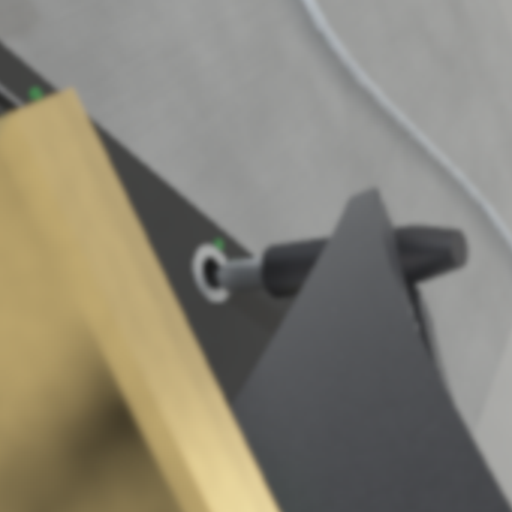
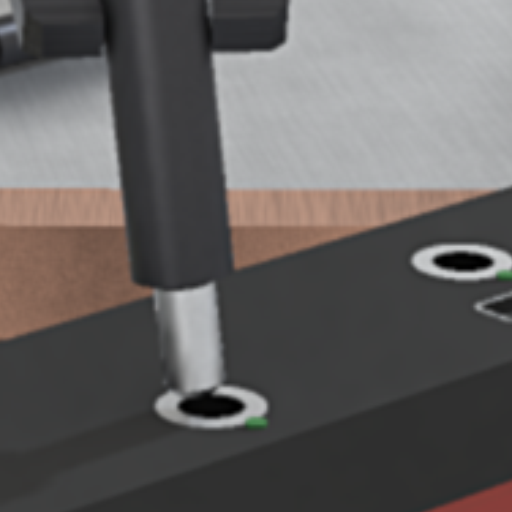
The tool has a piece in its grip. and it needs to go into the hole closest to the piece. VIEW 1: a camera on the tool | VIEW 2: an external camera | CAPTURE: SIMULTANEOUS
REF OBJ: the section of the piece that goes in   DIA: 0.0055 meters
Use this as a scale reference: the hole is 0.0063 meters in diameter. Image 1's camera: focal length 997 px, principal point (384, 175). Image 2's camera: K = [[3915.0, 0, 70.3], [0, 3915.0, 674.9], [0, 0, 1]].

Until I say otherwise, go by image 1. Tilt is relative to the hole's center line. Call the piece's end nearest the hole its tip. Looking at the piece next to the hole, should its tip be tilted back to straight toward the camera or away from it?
Its tip should be tilted back toward the camera.

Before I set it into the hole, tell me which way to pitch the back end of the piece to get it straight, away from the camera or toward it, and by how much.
Away from the camera by 3.4°

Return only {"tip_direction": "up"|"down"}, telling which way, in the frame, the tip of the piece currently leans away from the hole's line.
{"tip_direction": "up"}

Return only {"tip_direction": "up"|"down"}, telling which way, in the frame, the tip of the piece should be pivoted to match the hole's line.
{"tip_direction": "down"}

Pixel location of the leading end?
(225, 277)

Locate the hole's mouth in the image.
(212, 273)

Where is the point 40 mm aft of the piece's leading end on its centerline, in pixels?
(428, 252)

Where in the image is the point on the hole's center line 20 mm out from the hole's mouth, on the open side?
(308, 245)

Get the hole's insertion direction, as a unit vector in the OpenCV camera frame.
[-0.87, 0.27, 0.42]

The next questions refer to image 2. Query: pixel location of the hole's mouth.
(211, 406)

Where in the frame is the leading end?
(195, 390)

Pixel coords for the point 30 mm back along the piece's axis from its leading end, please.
(160, 64)

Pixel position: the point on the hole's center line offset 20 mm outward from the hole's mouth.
(213, 196)

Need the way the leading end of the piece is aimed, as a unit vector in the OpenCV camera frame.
[0.11, 0.93, 0.36]

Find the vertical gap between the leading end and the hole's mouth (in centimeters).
0.17 cm

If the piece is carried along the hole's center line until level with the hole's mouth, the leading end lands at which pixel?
(195, 408)

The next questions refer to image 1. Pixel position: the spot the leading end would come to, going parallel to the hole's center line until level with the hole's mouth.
(217, 280)
